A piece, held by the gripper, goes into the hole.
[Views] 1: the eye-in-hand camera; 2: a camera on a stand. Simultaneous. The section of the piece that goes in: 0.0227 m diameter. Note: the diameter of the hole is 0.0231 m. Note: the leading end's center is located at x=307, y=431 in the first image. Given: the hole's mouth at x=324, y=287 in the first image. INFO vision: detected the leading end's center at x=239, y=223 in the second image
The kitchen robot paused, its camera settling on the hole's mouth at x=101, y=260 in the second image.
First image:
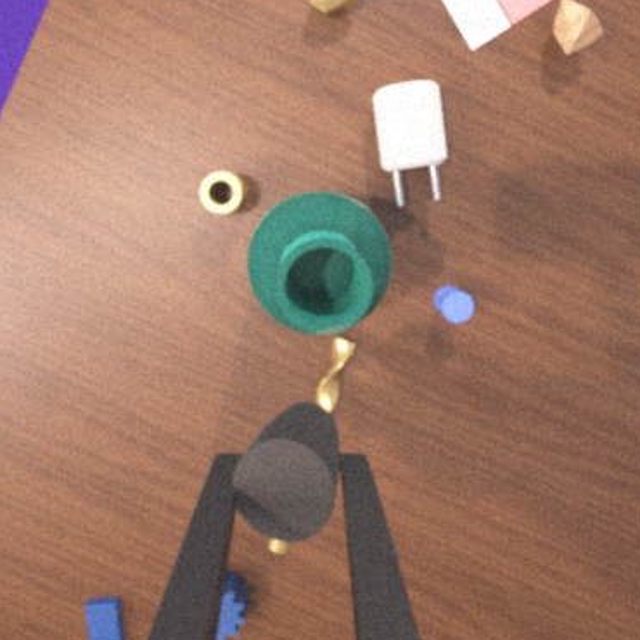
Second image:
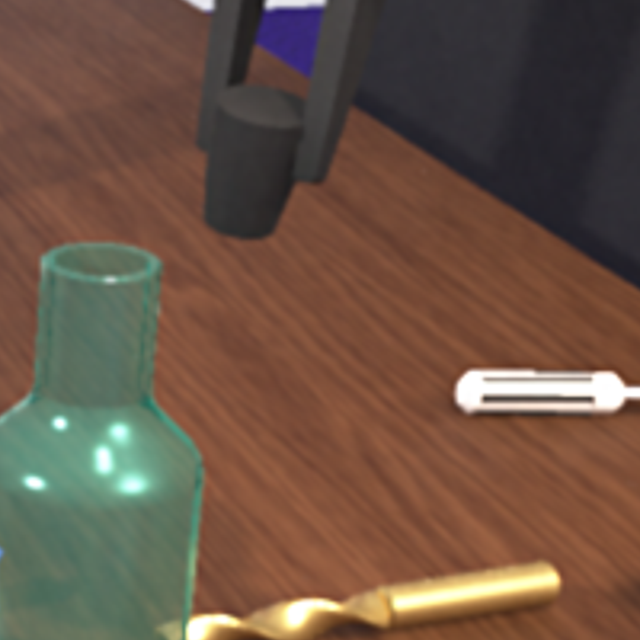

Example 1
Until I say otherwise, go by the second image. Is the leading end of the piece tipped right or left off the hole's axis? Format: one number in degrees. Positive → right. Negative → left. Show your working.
Leading end at x=239, y=223
30 mm back along its center line: x=265, y=112
If it were straight, that would be at x=250, y=105
The difference has a component of 15.0 px right
At about 4.25 px/mm, that's 15.0 / 4.25 = 3.5 mm
Its tail end leans asin(3.5 / 30) = 7° that way, so its leading end points left
Answer: -7
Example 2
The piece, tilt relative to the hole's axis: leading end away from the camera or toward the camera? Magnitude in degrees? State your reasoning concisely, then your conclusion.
If it were straight, the piece would be seen about 73° from end-on
It's seen about 65° from end-on
Its tail end leans 73 - 65 = 8° toward the camera, so its leading end points away from the camera
Answer: Away, 8 degrees
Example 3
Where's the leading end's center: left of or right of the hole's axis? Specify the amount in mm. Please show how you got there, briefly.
Leading end at x=239, y=223, hole at x=101, y=260
Gap along the axis ≈ 2.8 mm
Pushed straight in, it lands at x=238, y=234
Its miss has a component of 133.9 px right
Scale that way ≈ 4.17 px/mm
Offset = 133.9 / 4.17 = 32.1 mm
Answer: Right, 32.1 mm
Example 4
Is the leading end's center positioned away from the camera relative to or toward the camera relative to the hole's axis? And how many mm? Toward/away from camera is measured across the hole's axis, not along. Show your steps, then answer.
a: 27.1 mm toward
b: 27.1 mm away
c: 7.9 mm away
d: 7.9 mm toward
Leading end at x=239, y=223, hole at x=101, y=260
Gap along the axis ≈ 2.8 mm
Pushed straight in, it lands at x=238, y=234
Its miss has a component of 34.4 px away from the camera
Scale that way ≈ 1.27 px/mm
Offset = 34.4 / 1.27 = 27.1 mm
Answer: b
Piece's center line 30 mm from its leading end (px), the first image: x=284, y=486
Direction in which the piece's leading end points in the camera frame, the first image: [0.18, -0.06, 0.98]
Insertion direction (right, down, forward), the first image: [0.00, -0.08, 1.00]
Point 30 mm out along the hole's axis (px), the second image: x=110, y=140
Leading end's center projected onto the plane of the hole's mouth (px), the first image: x=307, y=427
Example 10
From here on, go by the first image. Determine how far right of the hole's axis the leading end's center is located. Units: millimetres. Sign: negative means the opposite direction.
-7.7
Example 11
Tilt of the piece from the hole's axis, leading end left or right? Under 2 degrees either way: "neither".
Right
